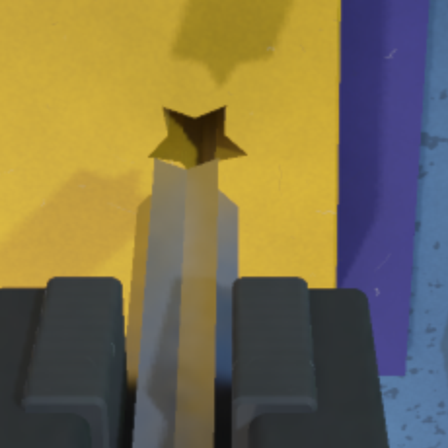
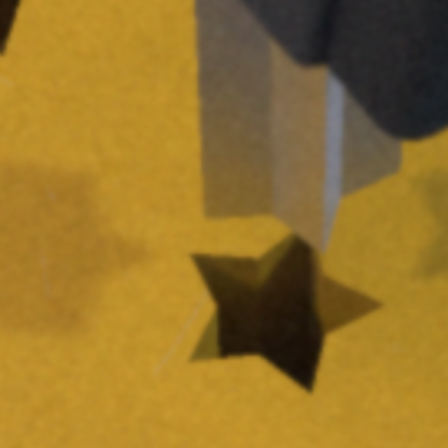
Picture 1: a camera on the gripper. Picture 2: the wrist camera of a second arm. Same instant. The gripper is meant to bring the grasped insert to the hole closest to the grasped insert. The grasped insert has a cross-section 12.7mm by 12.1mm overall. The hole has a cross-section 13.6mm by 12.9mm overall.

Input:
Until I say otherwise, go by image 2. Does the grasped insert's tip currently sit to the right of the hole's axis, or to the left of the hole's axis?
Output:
Right
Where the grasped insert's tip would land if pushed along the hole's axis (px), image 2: (294, 285)
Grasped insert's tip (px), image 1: (187, 191)
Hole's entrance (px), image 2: (276, 305)
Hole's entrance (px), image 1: (196, 142)
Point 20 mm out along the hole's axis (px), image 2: (273, 129)
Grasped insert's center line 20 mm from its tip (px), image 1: (182, 298)
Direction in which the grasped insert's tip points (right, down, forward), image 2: [-0.02, 0.54, 0.84]
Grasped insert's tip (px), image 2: (293, 171)
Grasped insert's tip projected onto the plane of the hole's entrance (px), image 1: (191, 130)
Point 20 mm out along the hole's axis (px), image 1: (190, 237)

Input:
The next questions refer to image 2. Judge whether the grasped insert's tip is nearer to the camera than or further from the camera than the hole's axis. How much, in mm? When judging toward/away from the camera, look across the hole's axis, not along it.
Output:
Further, 1.5 mm

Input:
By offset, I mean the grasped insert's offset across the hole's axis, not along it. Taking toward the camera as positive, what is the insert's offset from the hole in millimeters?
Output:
-1.5 mm
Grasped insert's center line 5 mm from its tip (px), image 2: (293, 126)

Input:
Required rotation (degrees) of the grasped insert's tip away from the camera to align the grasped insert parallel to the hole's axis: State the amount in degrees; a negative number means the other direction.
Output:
-1
